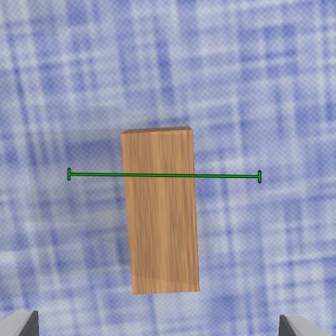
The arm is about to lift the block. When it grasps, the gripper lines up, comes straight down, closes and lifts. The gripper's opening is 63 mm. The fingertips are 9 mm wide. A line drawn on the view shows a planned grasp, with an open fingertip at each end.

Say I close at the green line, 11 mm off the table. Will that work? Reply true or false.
true
